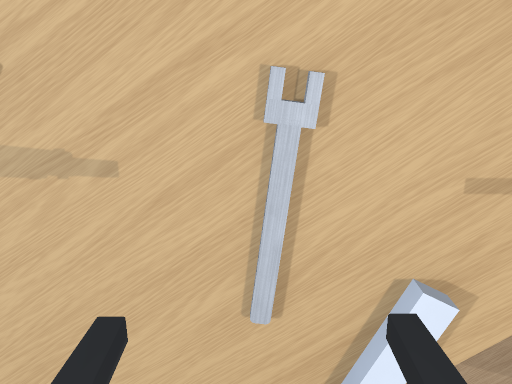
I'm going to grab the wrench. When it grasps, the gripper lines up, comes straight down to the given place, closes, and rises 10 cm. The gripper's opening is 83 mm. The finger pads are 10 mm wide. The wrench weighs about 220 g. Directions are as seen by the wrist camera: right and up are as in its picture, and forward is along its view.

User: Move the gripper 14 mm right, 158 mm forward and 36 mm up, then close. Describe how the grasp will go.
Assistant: It's held firmly, and lifts cleanly.

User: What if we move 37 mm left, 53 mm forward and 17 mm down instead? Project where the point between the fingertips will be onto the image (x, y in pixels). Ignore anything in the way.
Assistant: (171, 330)

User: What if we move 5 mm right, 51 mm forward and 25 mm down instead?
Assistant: (267, 349)

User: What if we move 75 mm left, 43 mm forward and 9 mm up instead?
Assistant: (78, 274)

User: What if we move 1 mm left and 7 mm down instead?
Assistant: (254, 350)

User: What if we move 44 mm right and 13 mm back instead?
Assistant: (410, 341)

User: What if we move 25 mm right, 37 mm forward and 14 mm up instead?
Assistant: (318, 265)

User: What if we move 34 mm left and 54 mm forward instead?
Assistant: (180, 290)
